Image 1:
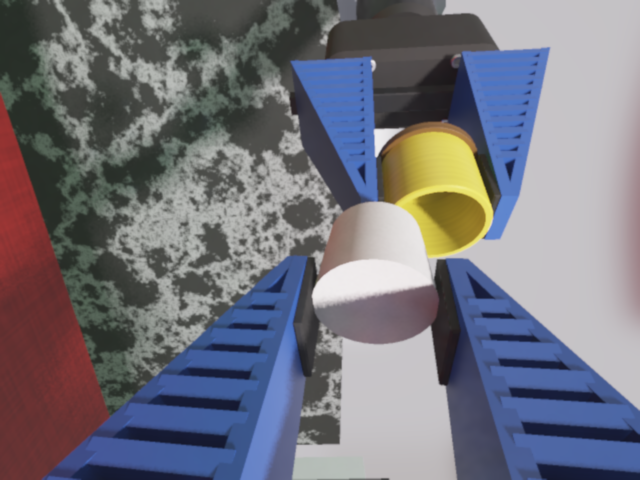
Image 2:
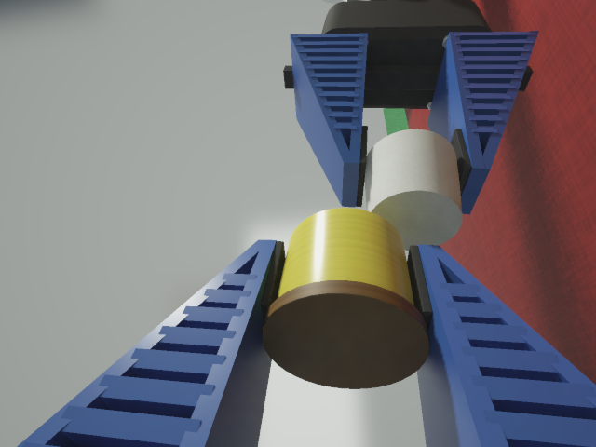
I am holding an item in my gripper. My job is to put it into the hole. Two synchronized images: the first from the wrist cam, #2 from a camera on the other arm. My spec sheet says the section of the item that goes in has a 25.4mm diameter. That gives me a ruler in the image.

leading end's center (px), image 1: (374, 239)
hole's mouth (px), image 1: (436, 226)
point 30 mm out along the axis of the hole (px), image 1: (455, 322)
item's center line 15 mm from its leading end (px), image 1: (374, 279)
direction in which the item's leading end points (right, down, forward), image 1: [0.12, -0.63, 0.77]
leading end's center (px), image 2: (413, 223)
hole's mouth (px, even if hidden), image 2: (344, 253)
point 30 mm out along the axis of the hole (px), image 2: (346, 190)
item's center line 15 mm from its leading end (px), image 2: (410, 185)
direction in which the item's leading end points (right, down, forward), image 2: [-0.15, 0.75, -0.65]
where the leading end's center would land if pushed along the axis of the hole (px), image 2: (418, 244)
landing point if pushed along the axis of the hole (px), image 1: (373, 217)
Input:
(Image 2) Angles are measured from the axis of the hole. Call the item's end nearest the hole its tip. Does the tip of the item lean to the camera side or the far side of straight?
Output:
It leans to the far side, by 10°.
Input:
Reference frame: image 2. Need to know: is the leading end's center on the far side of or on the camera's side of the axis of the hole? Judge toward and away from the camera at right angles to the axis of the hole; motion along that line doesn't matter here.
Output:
camera's side
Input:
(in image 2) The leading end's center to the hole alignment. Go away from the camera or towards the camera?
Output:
away
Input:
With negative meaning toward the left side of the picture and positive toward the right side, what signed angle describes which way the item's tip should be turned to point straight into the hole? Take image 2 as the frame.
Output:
+4°
